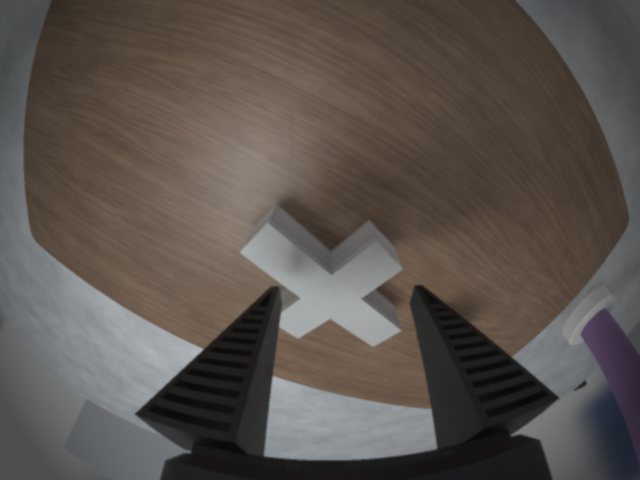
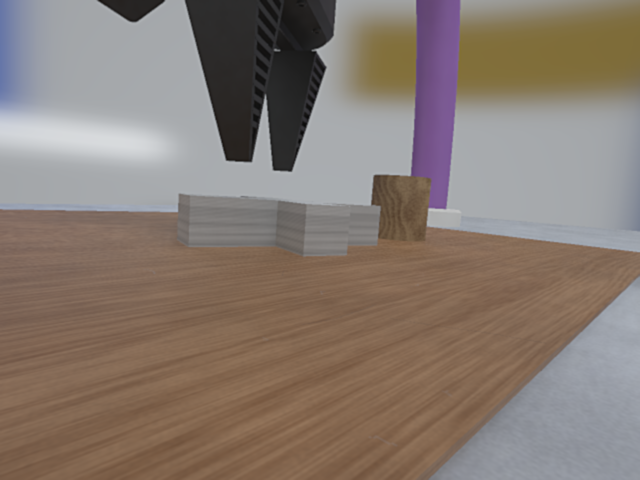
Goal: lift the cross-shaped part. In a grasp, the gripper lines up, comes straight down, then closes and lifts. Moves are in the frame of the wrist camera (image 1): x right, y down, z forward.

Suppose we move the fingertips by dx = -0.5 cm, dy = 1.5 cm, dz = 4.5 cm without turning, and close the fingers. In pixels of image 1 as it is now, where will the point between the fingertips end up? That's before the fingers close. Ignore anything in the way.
(331, 303)

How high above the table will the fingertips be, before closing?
1.1 cm

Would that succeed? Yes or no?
No

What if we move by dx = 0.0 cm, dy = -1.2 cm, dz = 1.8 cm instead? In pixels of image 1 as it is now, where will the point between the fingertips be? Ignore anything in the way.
(344, 267)

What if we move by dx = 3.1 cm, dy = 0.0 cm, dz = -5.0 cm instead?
(455, 324)
